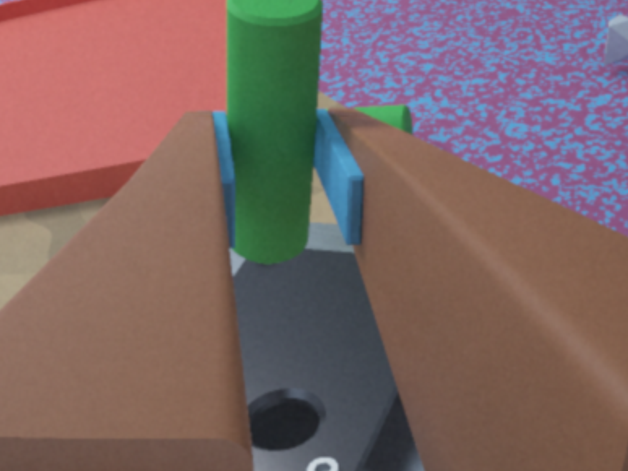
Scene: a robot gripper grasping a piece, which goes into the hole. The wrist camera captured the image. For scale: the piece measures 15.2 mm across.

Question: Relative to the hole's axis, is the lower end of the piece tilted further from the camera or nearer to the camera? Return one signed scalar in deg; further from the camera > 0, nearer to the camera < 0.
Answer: 9

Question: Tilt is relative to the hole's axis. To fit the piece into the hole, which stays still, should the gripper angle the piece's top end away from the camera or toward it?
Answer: Angle the top end 9 degrees away from the camera.
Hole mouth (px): (281,418)
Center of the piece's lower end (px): (267,239)

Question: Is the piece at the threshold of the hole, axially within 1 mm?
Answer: No
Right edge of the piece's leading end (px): (302,235)
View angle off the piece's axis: 49°
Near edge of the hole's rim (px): (287,444)
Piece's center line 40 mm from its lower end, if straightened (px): (218,41)
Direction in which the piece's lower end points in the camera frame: [0.03, 0.84, 0.54]
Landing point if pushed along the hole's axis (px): (308,414)
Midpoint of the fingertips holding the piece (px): (269,137)

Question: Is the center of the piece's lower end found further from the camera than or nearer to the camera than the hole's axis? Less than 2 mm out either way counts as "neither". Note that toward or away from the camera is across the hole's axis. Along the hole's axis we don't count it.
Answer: neither
